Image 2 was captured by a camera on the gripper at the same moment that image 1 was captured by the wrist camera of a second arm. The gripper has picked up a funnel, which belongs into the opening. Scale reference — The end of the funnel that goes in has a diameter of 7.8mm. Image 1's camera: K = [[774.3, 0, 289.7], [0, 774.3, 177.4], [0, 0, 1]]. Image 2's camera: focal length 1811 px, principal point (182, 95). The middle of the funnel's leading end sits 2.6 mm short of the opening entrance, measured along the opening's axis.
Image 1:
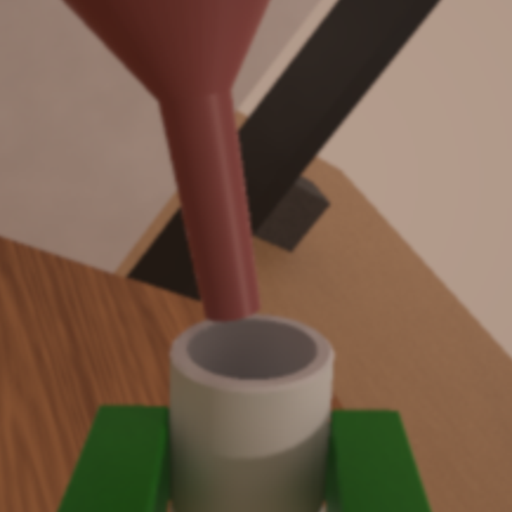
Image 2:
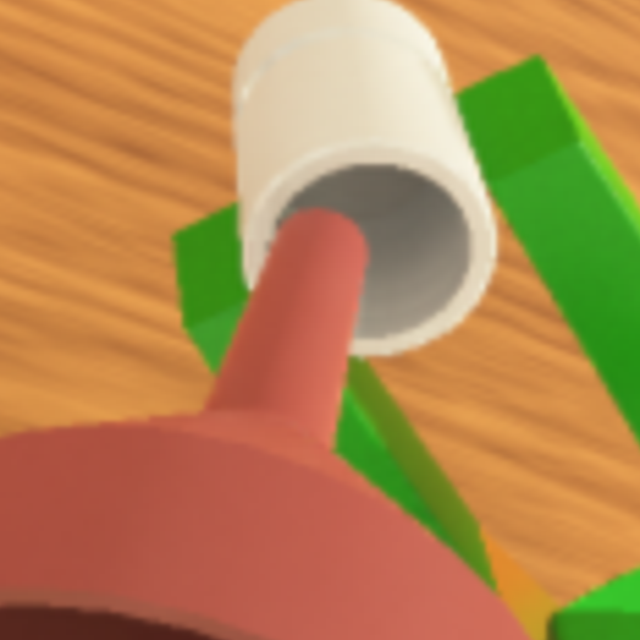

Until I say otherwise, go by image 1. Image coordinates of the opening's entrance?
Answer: (252, 347)
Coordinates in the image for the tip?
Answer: (232, 311)
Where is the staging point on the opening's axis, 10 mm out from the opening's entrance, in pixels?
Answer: (255, 259)
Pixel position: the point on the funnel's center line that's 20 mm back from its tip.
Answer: (201, 132)
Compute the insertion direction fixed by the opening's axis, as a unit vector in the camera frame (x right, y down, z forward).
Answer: [-0.04, 0.97, 0.25]
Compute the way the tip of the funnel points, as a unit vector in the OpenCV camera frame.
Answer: [0.16, 0.97, 0.16]
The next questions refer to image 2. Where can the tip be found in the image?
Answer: (320, 249)
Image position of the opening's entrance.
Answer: (369, 253)
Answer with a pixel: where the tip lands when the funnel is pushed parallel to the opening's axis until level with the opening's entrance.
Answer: (317, 231)
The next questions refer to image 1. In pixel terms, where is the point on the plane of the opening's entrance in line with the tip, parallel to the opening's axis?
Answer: (232, 332)
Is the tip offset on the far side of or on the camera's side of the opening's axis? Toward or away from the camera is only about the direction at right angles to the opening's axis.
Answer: far side
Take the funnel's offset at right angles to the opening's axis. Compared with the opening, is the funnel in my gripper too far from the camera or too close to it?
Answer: It's too far from the camera.
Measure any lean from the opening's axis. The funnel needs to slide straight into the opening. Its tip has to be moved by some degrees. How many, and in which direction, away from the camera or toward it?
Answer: 5.7 degrees, away from the camera.
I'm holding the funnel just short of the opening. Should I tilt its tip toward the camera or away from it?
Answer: Away from the camera.
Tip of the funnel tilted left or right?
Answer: Right
